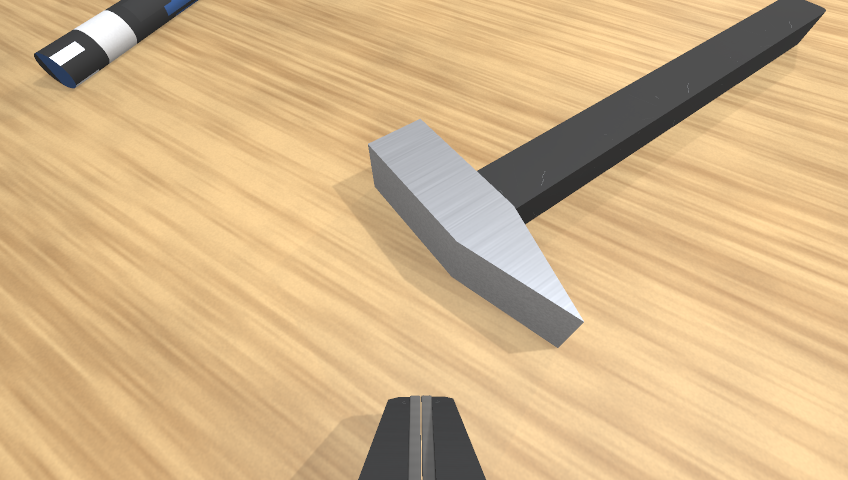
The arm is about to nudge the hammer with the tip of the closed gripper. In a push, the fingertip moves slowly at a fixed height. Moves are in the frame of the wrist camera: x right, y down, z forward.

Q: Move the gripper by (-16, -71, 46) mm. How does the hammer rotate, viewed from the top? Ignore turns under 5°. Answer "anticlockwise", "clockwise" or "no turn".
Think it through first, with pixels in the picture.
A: The push goes from (420, 407) to (374, 140).
In the picture, it goes mostly up.
The center of mass is at (493, 192). Projected to the push's height, it's at (494, 185).
The push's line passes left of the center of mass.
Pushing up, left of the center of mass, turns it clockwise.
Answer: clockwise

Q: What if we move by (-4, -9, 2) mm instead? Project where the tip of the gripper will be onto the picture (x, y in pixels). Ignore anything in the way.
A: (404, 365)

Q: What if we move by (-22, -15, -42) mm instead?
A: (218, 441)
